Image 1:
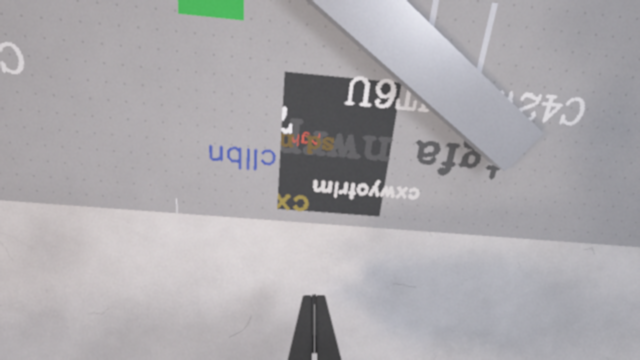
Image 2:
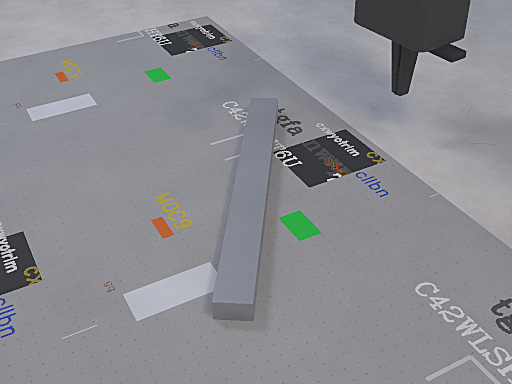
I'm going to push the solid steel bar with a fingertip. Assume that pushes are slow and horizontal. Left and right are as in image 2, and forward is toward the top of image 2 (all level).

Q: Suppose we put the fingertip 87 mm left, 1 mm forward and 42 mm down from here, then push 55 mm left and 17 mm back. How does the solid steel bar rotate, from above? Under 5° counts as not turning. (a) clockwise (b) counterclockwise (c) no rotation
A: b
